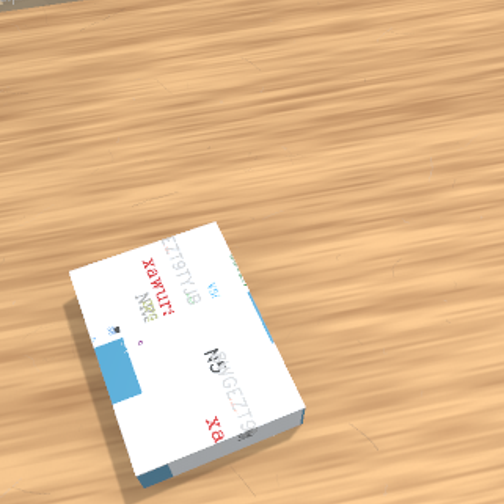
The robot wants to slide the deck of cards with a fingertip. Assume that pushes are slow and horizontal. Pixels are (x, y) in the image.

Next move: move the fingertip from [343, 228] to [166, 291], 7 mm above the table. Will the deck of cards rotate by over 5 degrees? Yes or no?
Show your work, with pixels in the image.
In the image, it goes mostly left.
The center of mass is at [182, 345].
The push's line passes above the center of mass.
Pushing left, above the center of mass, turns it counterclockwise.
Answer: Yes
